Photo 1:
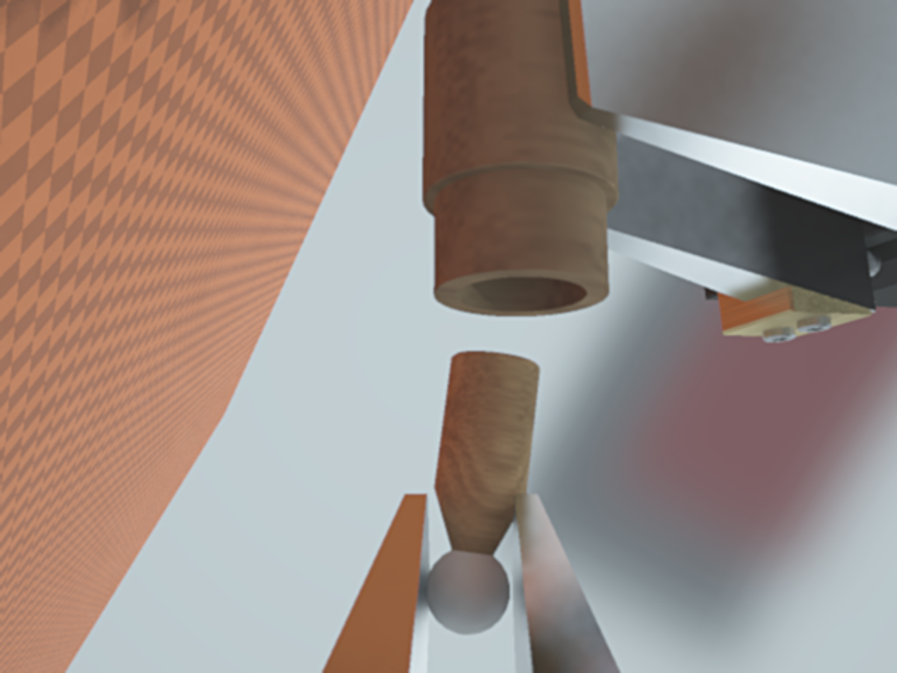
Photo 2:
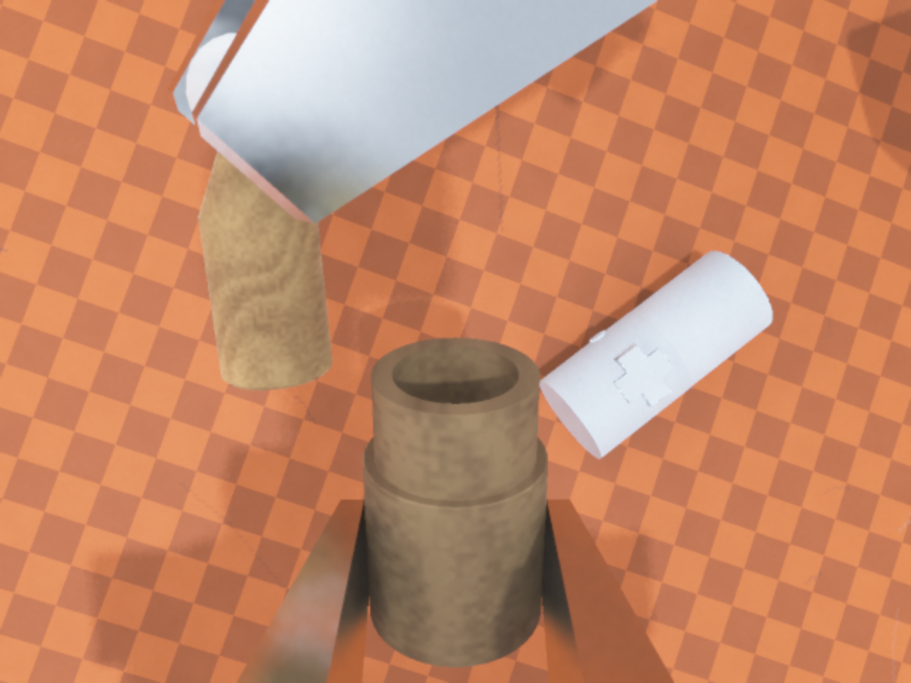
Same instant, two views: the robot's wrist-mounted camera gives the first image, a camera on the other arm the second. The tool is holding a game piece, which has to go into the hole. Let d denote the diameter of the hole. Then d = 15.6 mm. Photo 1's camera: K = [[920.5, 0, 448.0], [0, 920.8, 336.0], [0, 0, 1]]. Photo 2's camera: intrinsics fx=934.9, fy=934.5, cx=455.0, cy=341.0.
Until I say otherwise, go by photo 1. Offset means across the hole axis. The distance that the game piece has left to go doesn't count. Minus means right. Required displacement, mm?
-3.3 mm
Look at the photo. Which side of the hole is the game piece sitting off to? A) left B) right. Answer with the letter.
A
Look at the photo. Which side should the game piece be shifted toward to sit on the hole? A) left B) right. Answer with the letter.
B
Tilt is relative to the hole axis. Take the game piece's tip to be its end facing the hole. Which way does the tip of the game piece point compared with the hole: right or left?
Right
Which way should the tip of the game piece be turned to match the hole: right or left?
Left
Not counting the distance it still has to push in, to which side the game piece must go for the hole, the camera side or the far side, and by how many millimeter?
To the camera side, 21.2 mm.
